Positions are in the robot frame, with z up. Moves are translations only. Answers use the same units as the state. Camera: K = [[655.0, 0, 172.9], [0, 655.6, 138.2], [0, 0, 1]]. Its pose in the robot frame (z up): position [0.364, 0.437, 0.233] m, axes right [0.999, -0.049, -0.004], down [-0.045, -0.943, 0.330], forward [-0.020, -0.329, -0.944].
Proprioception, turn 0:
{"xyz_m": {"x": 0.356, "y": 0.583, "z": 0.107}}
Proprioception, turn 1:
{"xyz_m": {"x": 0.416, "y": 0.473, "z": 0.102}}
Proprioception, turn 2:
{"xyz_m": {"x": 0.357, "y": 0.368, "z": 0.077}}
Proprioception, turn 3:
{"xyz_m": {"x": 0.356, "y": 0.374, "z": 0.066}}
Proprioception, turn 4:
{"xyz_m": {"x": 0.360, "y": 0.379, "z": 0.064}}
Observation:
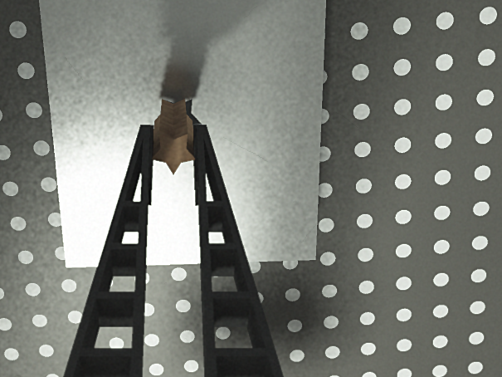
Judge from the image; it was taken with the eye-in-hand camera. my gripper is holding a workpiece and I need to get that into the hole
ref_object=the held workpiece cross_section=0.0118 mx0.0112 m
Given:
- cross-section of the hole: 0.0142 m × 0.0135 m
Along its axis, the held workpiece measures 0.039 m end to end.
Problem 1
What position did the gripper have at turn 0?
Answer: {"x": 0.356, "y": 0.583, "z": 0.107}

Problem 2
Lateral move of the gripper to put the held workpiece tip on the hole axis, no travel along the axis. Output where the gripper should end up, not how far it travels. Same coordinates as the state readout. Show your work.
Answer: Now at {"x": 0.360, "y": 0.379, "z": 0.064}
Move by {"x": 0.002, "y": -0.003, "z": 0.000}
x: 0.360 + 0.002 = 0.362
y: 0.379 - 0.003 = 0.376
z: 0.064 + 0.000 = 0.064
Final answer: {"x": 0.362, "y": 0.376, "z": 0.064}
